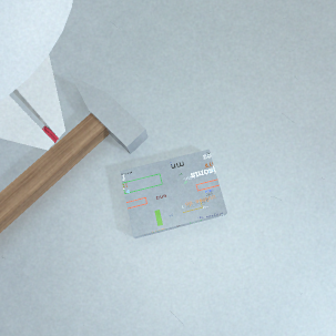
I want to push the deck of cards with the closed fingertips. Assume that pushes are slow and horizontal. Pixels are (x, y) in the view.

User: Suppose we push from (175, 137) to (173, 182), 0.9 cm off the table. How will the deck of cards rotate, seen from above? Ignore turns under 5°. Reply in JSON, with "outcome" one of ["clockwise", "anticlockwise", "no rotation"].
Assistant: {"outcome": "no rotation"}
